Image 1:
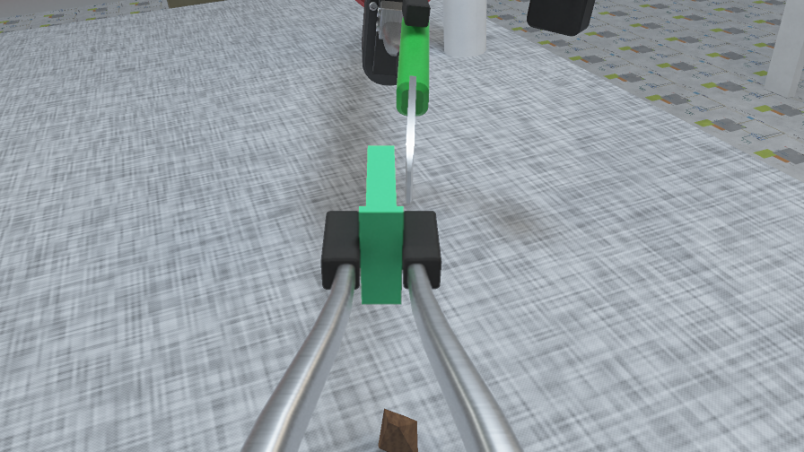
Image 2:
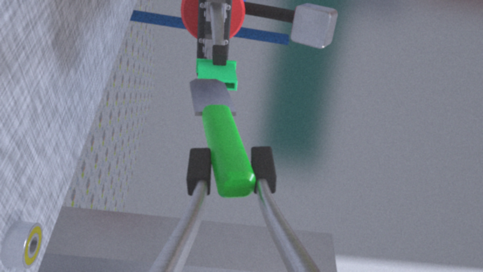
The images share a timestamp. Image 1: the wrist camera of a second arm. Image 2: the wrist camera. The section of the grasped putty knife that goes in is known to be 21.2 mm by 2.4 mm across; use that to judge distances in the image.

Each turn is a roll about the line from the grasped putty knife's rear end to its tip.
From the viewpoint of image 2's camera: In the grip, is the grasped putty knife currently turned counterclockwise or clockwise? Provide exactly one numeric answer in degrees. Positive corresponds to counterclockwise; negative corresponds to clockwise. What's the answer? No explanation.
-5
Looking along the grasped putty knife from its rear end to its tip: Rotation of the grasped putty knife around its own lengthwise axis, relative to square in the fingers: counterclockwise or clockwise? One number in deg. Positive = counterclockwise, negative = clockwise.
-5
